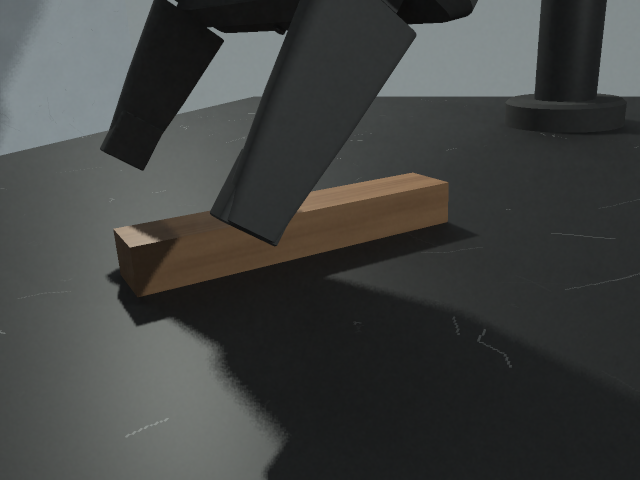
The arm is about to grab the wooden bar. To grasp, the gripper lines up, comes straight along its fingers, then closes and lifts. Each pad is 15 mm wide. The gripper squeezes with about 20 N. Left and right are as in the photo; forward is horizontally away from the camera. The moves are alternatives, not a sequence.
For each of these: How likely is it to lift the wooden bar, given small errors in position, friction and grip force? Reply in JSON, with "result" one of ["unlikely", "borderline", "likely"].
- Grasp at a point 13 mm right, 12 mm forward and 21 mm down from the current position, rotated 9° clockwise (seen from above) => {"result": "likely"}
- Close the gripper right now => {"result": "unlikely"}
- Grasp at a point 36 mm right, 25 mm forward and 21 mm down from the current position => {"result": "likely"}
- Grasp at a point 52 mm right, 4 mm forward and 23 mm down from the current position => {"result": "likely"}
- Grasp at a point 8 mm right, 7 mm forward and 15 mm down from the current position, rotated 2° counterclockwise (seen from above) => {"result": "likely"}
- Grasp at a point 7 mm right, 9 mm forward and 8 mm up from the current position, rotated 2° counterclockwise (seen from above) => {"result": "unlikely"}
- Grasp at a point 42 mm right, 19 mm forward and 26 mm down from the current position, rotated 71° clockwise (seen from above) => {"result": "unlikely"}
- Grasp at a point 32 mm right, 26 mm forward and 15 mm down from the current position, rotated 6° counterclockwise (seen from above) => {"result": "likely"}
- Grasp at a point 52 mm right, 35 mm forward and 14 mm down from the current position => {"result": "borderline"}
